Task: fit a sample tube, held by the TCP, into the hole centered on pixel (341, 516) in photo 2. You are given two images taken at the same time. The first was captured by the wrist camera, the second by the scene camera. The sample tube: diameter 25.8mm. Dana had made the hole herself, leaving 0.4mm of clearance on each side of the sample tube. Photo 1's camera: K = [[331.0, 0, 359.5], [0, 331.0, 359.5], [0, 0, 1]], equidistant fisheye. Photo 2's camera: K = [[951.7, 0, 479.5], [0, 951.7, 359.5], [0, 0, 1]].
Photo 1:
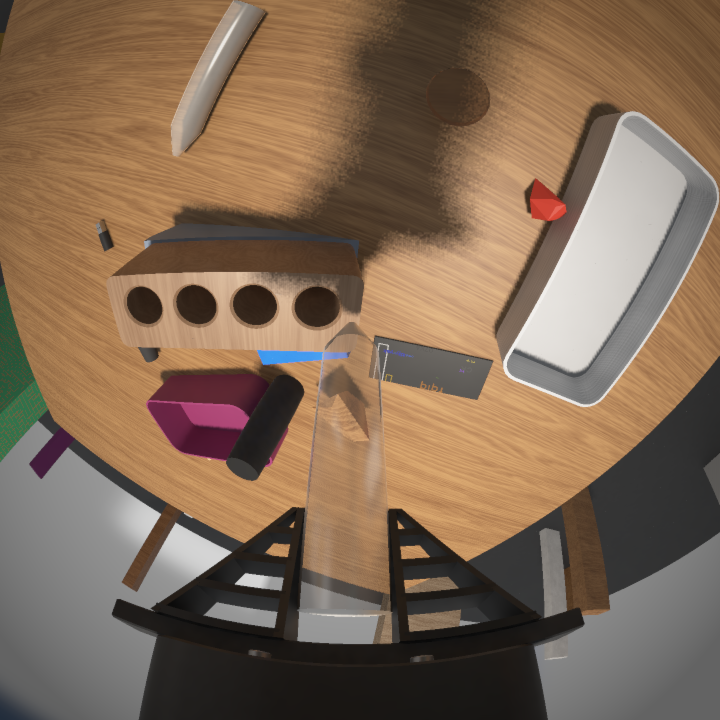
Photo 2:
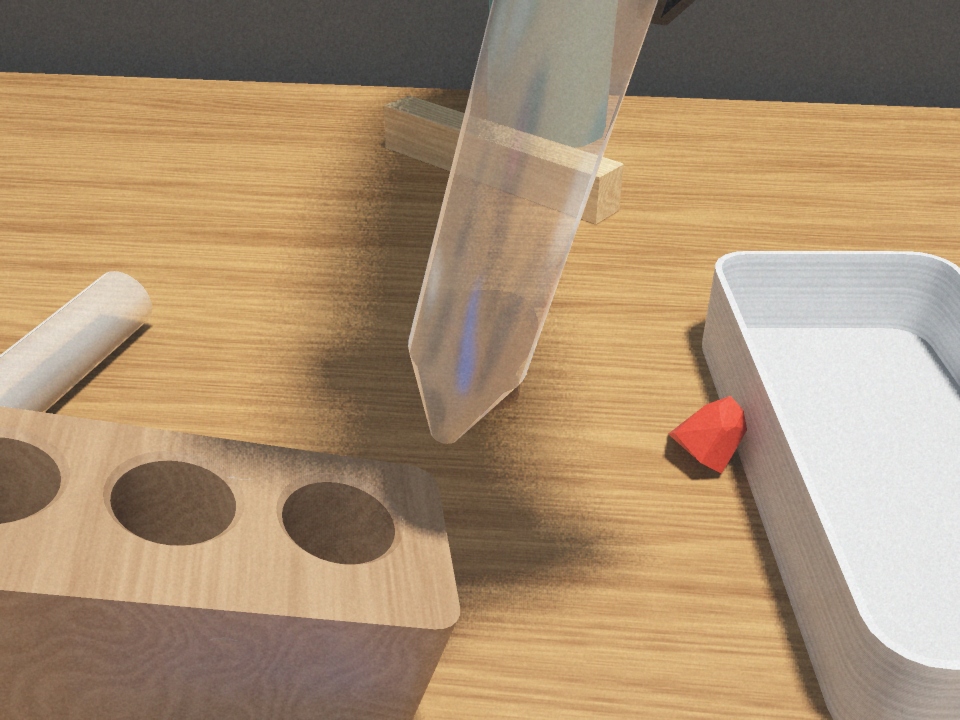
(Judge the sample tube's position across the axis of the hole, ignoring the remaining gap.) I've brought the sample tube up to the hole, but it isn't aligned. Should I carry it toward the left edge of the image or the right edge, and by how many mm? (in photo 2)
The left edge, 16 mm

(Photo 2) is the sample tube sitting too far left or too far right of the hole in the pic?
too far right

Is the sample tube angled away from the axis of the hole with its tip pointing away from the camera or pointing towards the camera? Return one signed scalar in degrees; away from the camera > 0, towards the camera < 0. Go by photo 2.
6

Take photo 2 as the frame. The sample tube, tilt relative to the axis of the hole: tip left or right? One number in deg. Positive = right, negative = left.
4

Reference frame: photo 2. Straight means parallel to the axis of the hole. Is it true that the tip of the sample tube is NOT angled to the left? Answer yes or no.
yes

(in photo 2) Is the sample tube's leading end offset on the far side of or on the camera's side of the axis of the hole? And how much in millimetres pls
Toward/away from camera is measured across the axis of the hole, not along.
9 mm to the far side

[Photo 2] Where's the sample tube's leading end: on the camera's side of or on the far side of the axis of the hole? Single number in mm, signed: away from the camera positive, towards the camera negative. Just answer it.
9
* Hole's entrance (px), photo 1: [317, 308]
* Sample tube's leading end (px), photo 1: [351, 326]
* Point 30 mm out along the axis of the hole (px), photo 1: [316, 337]
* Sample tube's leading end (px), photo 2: [444, 433]
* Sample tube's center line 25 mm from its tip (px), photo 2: [470, 347]
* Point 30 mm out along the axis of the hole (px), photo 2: [374, 415]
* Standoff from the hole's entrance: 25 mm
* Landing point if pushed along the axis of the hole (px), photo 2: [413, 514]
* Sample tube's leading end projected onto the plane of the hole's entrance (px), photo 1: [348, 304]

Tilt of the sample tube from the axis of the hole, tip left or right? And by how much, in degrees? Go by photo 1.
6° right

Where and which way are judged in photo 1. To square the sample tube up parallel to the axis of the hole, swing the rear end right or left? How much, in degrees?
6° right

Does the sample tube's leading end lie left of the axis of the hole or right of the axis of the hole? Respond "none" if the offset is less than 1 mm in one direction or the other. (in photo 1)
Right

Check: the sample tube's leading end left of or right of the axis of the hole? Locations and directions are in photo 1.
Right
